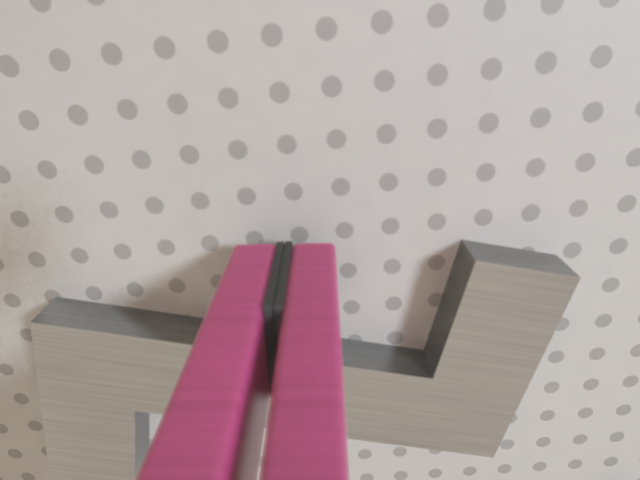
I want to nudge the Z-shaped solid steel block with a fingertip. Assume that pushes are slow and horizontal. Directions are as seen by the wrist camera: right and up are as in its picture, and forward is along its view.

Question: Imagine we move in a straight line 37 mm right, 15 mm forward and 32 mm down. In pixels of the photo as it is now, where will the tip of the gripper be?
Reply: [422, 390]

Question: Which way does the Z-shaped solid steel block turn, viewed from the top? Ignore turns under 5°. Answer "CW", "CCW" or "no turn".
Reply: CW
